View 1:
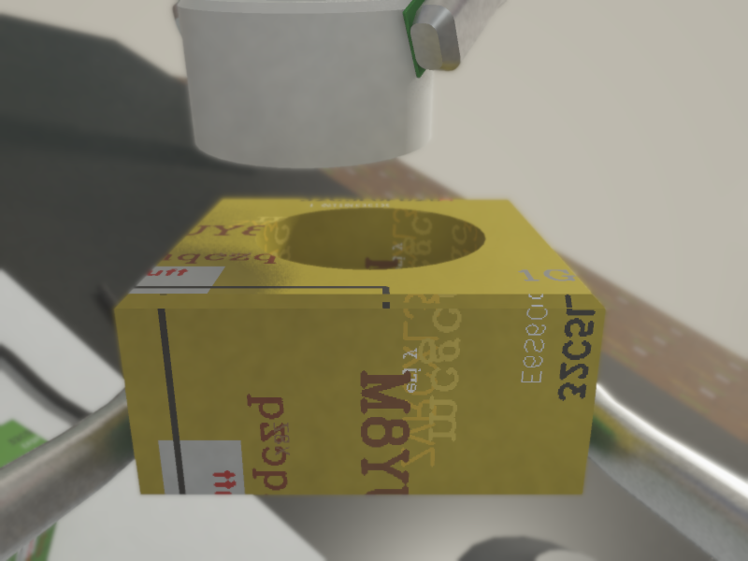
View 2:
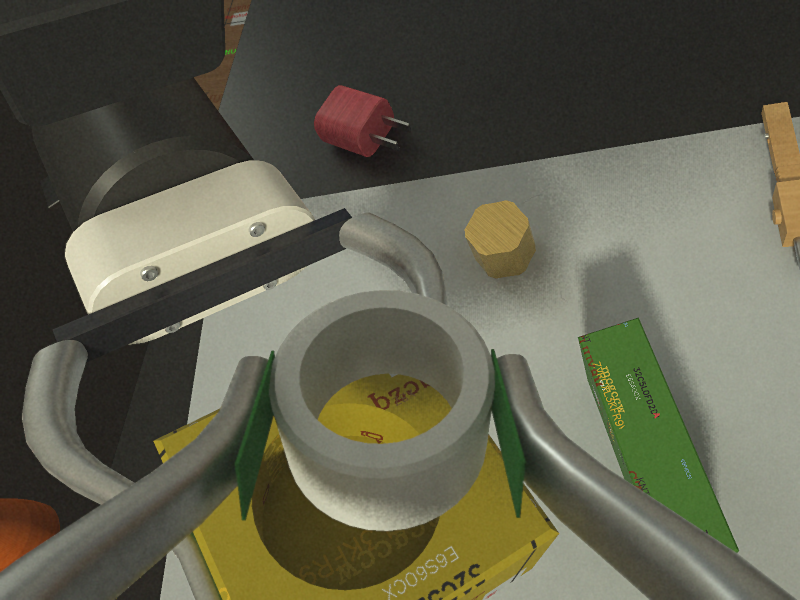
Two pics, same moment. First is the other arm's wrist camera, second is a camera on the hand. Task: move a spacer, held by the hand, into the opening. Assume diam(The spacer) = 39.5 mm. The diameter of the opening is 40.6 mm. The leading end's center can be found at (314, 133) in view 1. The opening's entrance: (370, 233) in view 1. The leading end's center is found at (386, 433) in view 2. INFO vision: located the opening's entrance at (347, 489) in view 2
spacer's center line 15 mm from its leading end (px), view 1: (310, 39)
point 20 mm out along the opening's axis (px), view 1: (370, 118)
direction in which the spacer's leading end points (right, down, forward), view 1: [0.00, 0.89, 0.45]
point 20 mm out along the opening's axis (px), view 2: (345, 453)
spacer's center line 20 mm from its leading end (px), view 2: (381, 375)
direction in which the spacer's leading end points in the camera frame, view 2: [0.02, 0.65, 0.76]
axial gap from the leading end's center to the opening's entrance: 17.6 mm
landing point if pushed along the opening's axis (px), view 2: (384, 466)
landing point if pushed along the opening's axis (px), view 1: (317, 234)
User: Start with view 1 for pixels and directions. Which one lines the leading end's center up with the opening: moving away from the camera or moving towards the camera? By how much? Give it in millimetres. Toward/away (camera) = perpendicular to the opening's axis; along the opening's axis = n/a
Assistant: away, 0.1 mm
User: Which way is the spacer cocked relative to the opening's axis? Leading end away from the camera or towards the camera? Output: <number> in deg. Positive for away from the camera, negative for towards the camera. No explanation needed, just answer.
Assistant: 7
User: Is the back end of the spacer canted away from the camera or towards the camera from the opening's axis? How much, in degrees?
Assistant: towards, 7°
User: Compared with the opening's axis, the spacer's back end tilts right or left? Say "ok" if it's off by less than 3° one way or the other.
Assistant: ok
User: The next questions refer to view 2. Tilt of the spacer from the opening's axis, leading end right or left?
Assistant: right
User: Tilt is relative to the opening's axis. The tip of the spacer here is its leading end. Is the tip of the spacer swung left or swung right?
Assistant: It's swung right.
